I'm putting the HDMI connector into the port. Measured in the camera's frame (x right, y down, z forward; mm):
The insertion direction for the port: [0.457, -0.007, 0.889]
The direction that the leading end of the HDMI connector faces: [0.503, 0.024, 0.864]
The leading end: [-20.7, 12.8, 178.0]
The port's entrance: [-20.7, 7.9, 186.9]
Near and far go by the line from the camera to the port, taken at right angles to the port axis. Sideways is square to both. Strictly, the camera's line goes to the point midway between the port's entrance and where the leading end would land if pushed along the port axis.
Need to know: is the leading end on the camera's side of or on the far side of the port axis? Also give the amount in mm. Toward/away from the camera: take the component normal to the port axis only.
camera's side, 3.5 mm
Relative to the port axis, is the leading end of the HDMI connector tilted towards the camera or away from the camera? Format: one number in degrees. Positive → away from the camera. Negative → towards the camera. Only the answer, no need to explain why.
-3
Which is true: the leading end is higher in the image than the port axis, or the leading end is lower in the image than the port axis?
lower
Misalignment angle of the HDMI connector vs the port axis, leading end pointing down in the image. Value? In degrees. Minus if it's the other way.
2
